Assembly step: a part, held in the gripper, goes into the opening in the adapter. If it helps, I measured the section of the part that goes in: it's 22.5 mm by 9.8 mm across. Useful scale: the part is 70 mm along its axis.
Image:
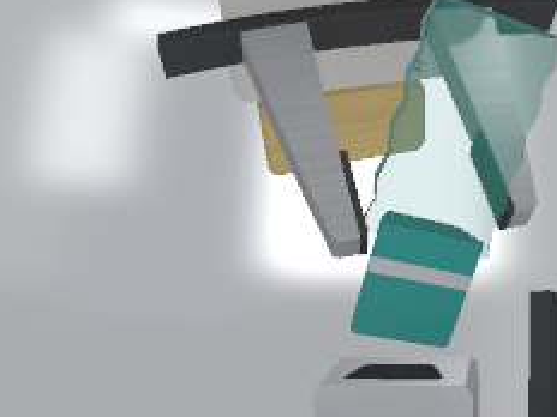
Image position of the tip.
(396, 330)
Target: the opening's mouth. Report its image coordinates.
(395, 371)
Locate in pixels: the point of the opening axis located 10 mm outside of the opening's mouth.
(393, 330)
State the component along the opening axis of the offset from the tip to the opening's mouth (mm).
10.6
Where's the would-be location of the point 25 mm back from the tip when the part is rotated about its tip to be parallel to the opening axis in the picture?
(389, 217)
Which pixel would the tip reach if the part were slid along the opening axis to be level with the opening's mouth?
(399, 375)
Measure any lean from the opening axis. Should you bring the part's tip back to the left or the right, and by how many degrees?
The right, 19°
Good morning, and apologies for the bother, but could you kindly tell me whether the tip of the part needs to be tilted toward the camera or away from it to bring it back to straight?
Toward
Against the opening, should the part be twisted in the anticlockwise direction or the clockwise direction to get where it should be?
clockwise
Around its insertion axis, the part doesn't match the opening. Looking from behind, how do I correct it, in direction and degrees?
Clockwise by 22°
